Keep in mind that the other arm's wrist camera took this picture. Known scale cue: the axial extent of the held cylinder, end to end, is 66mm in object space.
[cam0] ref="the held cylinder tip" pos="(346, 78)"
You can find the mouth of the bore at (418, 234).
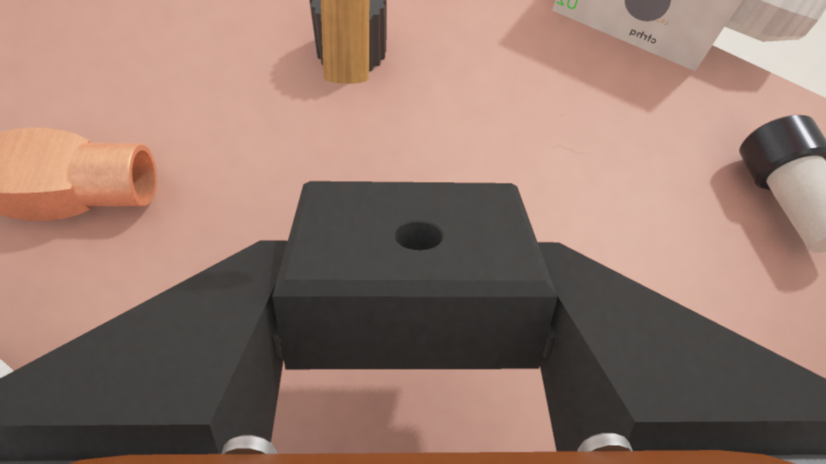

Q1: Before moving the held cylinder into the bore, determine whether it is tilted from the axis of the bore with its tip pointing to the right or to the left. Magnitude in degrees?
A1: Left, 1°

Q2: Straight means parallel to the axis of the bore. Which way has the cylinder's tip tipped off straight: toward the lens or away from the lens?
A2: Toward the lens, by 6°.

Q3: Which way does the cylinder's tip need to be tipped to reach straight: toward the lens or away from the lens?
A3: Away from the lens, by 6°.

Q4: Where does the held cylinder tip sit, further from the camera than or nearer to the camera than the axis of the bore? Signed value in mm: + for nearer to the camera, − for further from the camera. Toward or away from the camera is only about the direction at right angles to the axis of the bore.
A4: -0.7

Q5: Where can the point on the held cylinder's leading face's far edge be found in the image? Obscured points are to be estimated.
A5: (347, 72)

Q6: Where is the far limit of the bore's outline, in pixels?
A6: (417, 221)

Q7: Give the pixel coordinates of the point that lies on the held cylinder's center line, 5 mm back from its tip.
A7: (345, 40)

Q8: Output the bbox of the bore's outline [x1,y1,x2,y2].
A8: [394, 221, 442, 249]

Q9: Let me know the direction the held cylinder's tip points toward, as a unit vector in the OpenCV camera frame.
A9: [-0.05, 0.86, 0.50]

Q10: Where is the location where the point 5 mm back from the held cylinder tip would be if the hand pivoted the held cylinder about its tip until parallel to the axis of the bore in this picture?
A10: (344, 41)

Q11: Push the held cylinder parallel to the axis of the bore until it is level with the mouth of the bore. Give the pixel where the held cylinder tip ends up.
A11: (353, 232)
